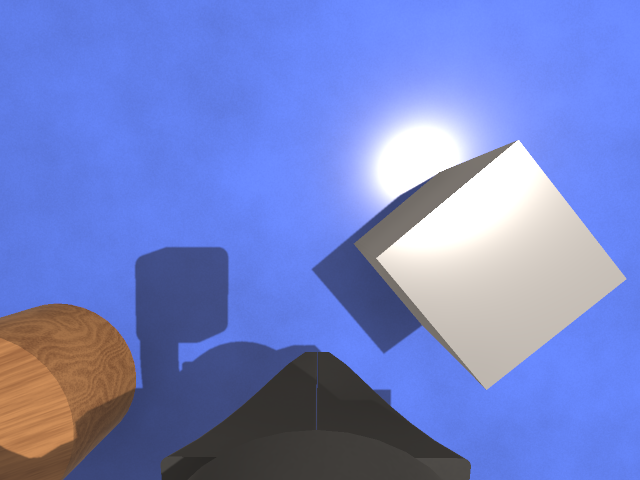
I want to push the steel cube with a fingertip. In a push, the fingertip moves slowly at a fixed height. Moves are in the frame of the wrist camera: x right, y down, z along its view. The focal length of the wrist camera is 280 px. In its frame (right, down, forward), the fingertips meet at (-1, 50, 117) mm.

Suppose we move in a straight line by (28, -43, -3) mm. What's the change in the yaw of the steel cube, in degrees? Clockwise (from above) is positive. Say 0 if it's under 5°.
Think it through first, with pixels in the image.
The push goes from (317, 359) to (385, 255).
In the image, it goes mostly up.
The center of mass is at (457, 257). Projected to the push's height, it's at (444, 253).
The push's line passes left of the center of mass.
Pushing up, left of the center of mass, turns it clockwise.
Answer: 12

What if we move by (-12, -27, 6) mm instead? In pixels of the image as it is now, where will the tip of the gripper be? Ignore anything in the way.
(290, 291)

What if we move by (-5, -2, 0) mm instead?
(305, 353)

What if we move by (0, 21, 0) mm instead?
(317, 410)

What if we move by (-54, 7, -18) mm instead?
(163, 401)

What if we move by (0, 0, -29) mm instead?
(316, 399)

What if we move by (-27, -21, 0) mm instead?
(252, 310)
